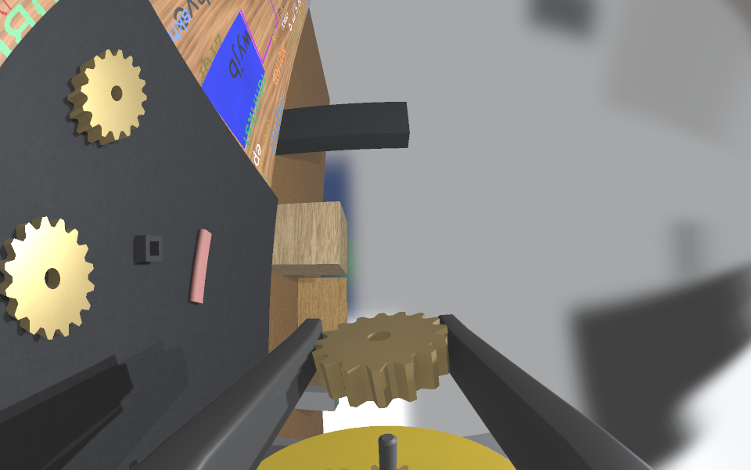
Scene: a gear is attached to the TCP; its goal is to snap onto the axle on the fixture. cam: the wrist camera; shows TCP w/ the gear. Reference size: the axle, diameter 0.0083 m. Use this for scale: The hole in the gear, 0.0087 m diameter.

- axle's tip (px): (387, 437)
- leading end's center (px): (384, 368)
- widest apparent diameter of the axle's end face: 12 px
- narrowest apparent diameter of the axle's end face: 8 px
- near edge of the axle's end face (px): (387, 441)
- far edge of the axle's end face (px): (387, 433)
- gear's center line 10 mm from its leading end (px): (380, 346)
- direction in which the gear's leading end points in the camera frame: [0.16, 0.99, 0.07]
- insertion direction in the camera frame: [0.03, 1.00, 0.07]
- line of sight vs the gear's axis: 60°
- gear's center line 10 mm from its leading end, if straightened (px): (384, 345)
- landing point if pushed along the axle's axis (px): (386, 437)

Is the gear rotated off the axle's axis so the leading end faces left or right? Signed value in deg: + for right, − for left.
7

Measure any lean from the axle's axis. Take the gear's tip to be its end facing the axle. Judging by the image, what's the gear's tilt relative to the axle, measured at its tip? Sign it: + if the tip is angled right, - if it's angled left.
7°
